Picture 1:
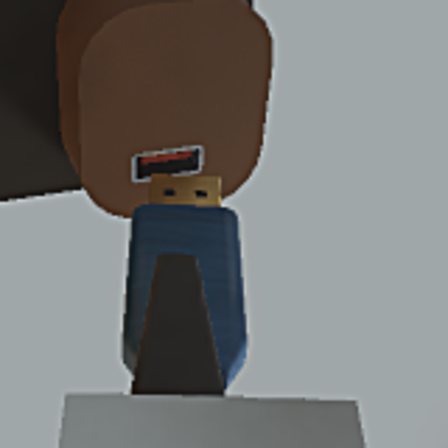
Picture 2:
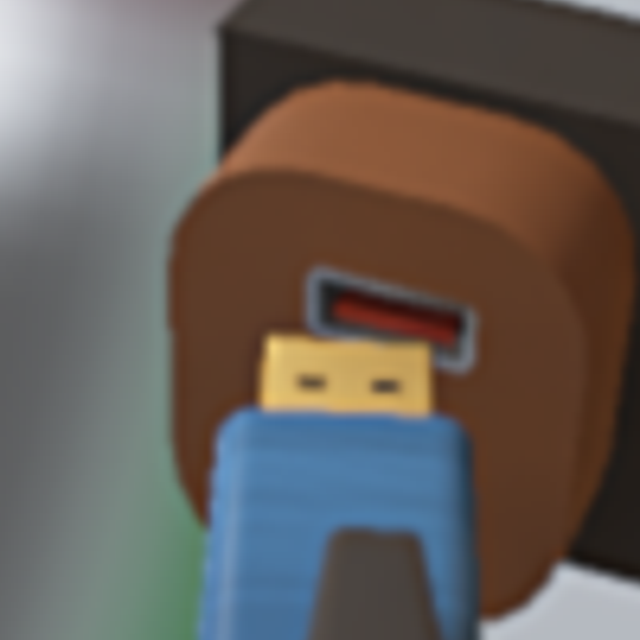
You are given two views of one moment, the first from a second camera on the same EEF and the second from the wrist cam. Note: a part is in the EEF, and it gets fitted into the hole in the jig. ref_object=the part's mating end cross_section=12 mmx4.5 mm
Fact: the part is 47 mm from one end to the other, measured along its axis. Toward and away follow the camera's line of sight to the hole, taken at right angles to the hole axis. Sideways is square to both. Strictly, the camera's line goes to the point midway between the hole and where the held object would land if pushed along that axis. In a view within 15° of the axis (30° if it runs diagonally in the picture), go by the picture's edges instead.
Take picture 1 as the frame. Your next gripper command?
Tilt the part's rear end 18° to the right and 10° away from the viewer, pivoting on its tip. Shift the part 1 mm to the left. Then slide it straight in.
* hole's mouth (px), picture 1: [167, 163]
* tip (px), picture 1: [184, 184]
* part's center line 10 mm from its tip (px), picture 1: [184, 219]
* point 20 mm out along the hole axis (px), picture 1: [207, 228]
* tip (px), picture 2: [349, 365]
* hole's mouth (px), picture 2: [390, 320]
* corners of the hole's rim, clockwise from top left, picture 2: [317, 275], [467, 313], [463, 364], [316, 326]
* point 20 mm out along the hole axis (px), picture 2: [293, 464]
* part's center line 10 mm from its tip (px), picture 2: [346, 445]
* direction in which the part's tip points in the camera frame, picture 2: [-0.05, -0.67, 0.74]
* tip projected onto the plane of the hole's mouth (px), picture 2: [381, 317]
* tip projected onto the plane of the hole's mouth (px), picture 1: [171, 163]
